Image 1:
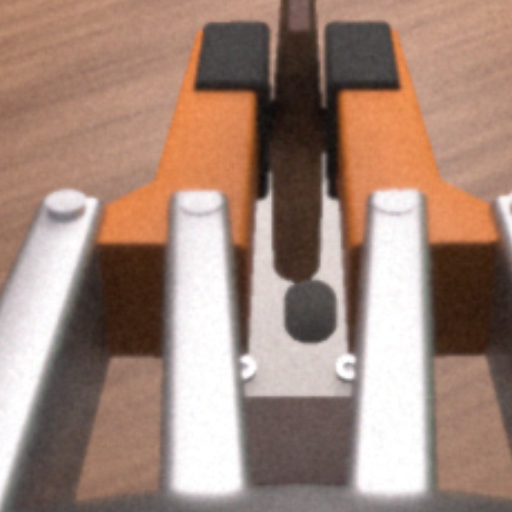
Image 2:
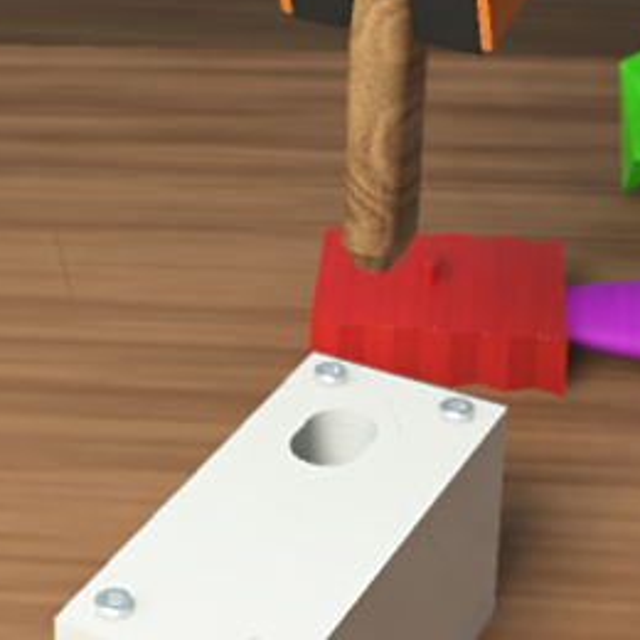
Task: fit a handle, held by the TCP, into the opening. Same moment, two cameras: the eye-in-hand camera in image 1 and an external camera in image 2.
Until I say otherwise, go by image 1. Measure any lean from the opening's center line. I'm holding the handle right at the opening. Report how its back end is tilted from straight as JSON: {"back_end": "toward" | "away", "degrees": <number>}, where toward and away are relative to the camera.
{"back_end": "toward", "degrees": 2}

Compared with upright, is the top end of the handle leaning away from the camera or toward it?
toward

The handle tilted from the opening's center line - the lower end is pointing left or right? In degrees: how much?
0°

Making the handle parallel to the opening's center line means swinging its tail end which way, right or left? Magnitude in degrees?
0°

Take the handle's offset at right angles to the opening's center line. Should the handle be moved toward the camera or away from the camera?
away from the camera

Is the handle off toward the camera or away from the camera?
toward the camera

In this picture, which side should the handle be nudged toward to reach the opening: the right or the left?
It should be nudged toward the right.
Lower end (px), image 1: (296, 263)
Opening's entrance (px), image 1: (310, 310)
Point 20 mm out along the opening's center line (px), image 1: (311, 248)
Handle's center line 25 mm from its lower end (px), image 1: (297, 173)
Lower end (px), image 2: (379, 260)
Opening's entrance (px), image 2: (333, 437)
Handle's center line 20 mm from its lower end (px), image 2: (385, 130)
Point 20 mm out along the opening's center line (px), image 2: (337, 315)
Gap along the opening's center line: 25.6 mm
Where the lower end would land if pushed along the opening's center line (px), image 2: (373, 416)
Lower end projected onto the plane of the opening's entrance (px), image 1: (296, 343)

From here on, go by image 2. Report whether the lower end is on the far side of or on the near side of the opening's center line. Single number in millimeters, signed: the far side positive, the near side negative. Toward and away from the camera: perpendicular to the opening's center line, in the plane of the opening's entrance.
6.0

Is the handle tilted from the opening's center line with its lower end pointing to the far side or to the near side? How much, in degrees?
Near side, 2°

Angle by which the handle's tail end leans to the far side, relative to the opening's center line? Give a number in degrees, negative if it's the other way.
2
